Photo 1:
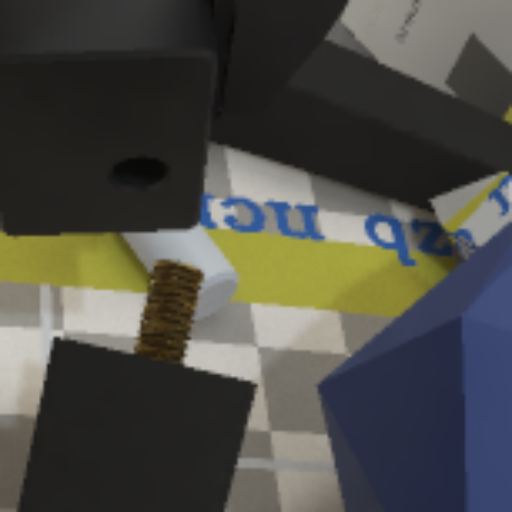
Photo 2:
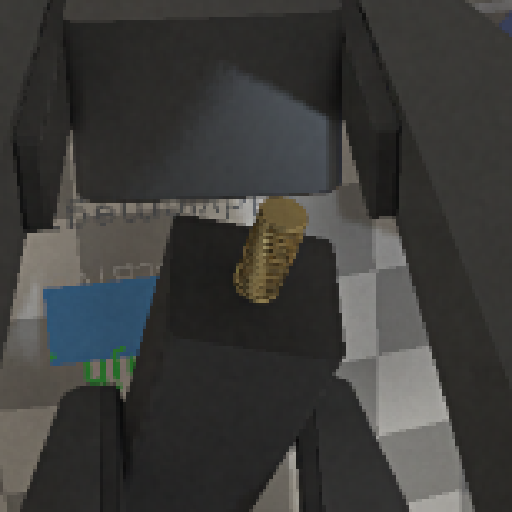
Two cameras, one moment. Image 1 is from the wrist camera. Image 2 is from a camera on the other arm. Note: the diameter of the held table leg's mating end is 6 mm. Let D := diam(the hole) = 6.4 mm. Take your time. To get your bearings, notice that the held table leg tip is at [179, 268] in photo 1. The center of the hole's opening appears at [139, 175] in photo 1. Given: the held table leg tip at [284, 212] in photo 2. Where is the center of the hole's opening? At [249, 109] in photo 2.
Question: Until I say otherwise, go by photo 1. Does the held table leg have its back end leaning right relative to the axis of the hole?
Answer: no
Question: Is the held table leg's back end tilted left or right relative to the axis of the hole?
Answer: left
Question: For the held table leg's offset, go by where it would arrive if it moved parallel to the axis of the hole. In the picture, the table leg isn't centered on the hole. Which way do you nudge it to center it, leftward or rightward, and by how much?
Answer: Leftward, 3.7 mm
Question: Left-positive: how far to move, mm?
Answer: 3.7 mm
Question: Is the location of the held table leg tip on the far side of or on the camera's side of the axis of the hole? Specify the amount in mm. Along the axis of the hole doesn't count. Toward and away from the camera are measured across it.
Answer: 0.5 mm to the camera's side
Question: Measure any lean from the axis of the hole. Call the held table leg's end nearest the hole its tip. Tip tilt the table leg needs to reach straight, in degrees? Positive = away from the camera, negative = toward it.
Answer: +14°
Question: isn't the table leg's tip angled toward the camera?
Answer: yes
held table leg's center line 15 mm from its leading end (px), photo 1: [148, 399]
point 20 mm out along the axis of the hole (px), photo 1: [149, 330]
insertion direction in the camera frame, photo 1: [-0.02, -0.92, 0.38]
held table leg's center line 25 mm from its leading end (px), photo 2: [230, 350]
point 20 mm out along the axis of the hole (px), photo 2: [253, 263]
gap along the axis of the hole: 12.9 mm
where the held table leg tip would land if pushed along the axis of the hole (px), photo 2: [283, 110]
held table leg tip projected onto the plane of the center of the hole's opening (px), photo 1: [171, 171]
